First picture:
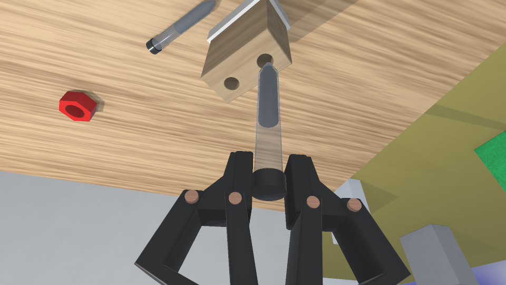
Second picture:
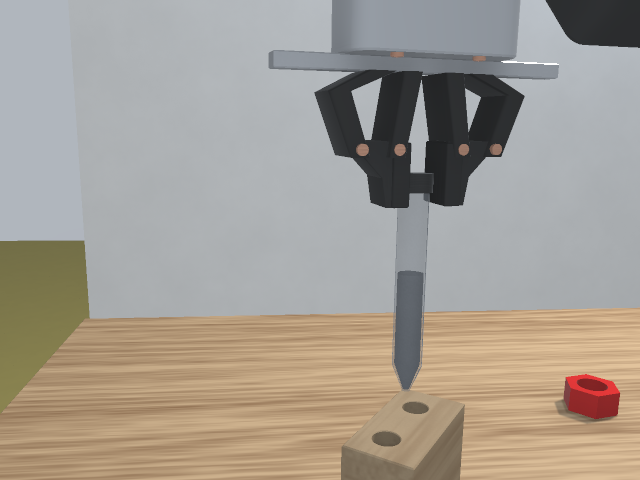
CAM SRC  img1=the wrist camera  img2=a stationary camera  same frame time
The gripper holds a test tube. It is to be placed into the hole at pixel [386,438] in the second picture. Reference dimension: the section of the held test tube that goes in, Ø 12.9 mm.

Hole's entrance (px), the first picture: (265,61)
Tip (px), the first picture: (268,64)
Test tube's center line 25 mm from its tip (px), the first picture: (268,88)
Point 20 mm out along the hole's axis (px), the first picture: (265,75)
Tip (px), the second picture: (405,390)
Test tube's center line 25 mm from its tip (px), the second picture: (408,334)
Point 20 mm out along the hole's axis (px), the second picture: (387,399)
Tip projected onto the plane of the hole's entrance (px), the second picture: (402,457)
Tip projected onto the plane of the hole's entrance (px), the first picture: (267,41)

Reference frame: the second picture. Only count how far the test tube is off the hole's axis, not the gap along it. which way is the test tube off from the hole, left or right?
right

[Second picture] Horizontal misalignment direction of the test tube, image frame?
right

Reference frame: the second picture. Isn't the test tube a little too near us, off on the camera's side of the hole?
Yes

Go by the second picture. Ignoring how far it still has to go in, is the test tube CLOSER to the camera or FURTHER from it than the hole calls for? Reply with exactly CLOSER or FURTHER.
CLOSER

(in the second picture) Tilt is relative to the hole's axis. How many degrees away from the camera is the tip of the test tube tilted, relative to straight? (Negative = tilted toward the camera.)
-3°

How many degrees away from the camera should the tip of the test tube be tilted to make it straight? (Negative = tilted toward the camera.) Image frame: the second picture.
3°

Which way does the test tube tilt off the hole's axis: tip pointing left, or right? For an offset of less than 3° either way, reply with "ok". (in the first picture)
ok
